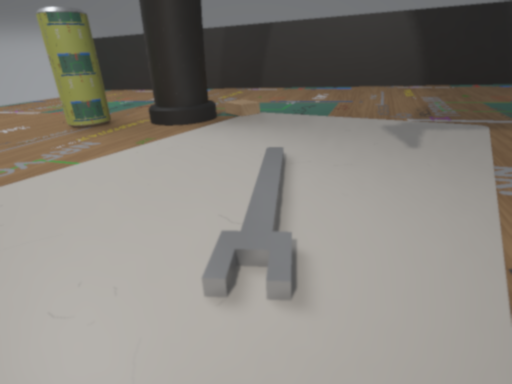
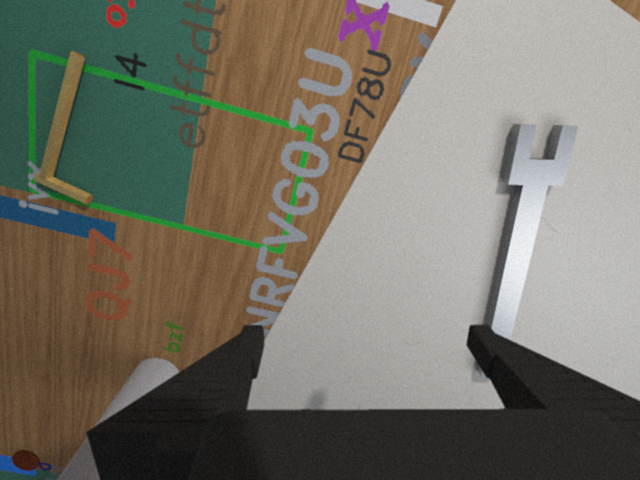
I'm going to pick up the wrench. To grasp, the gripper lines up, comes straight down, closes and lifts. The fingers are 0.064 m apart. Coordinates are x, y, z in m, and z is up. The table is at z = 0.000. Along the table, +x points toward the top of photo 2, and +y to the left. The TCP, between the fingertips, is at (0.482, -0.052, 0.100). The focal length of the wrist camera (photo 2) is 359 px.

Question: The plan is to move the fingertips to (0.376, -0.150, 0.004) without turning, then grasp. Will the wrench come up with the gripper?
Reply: No.

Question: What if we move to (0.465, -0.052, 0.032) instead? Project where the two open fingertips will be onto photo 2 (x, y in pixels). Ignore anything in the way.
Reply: (284, 284) and (411, 283)

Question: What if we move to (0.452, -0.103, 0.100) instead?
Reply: (417, 407) and (603, 406)

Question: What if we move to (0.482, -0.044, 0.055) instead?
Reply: (261, 273) and (409, 273)

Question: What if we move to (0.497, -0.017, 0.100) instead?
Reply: (146, 293) and (359, 293)

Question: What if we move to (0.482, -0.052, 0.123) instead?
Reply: (251, 390) and (503, 389)

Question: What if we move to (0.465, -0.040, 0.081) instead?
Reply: (242, 343) and (410, 343)

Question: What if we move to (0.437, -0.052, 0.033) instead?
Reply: (286, 331) and (406, 331)
